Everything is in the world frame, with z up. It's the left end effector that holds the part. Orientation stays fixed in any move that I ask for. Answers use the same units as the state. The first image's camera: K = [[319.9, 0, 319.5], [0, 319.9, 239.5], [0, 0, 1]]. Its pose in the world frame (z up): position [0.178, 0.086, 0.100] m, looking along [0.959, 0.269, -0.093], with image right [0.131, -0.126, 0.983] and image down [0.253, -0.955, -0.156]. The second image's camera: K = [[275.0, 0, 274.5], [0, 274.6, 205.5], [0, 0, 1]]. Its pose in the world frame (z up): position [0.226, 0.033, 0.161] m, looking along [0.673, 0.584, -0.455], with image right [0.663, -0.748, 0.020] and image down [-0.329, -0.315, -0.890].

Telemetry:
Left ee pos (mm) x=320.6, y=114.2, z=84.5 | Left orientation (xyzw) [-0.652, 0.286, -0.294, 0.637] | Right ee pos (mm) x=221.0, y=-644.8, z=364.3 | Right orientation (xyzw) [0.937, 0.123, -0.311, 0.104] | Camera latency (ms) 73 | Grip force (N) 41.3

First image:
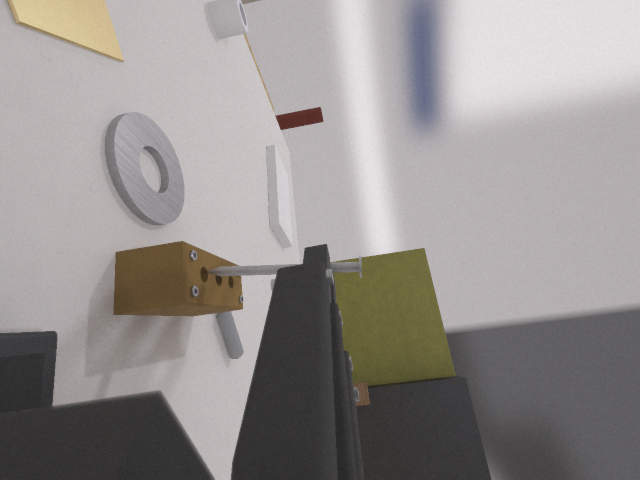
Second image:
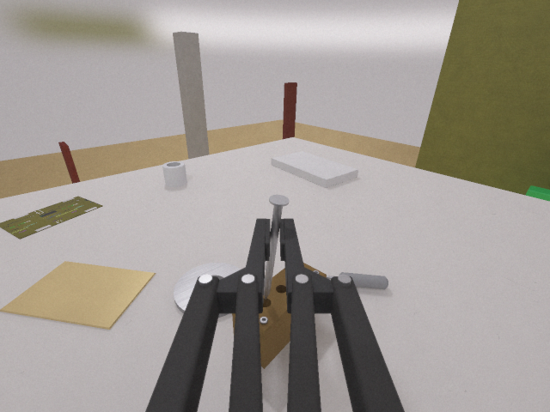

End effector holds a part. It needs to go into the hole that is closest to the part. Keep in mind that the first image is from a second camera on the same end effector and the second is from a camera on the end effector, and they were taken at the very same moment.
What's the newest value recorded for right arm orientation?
[0.937, 0.123, -0.311, 0.104]
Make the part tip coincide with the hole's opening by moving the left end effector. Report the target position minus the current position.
x=-1.7, y=-1.4, z=-0.6
